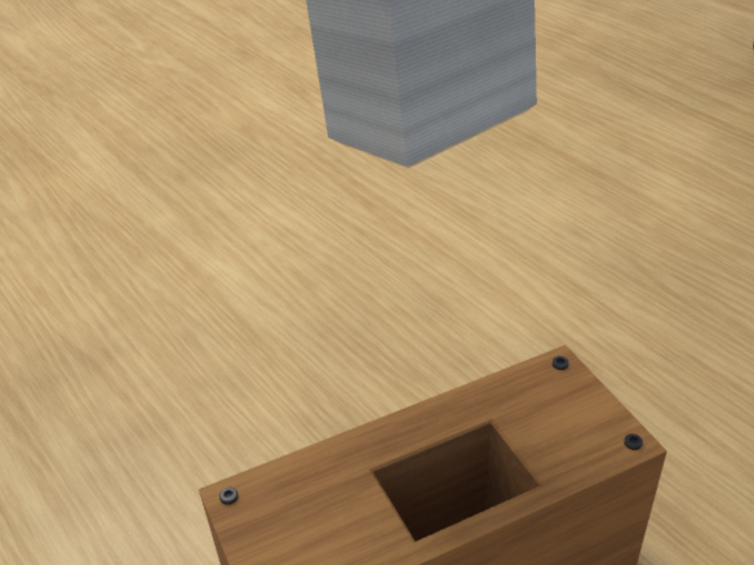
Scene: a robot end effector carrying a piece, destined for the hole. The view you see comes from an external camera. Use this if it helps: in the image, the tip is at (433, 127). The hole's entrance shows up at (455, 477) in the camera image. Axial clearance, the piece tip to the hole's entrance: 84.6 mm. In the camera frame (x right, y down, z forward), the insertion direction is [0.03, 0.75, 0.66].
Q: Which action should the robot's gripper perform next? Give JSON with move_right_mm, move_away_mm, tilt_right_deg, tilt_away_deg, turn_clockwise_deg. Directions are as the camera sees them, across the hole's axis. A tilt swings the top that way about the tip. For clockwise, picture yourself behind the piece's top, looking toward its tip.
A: {"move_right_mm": 4.8, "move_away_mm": -9.1, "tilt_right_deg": 5, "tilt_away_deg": -7, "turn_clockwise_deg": 16}
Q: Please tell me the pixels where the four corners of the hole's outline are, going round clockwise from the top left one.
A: (372, 470), (490, 421), (540, 484), (415, 540)
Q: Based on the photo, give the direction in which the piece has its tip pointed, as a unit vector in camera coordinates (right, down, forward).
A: [0.11, 0.83, 0.55]
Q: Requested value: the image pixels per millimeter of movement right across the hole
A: 4.4
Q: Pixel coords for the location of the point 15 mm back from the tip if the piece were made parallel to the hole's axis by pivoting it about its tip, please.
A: (433, 44)
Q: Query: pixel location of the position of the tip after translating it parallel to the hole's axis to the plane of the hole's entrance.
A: (434, 445)
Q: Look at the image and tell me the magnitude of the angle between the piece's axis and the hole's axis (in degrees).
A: 9°
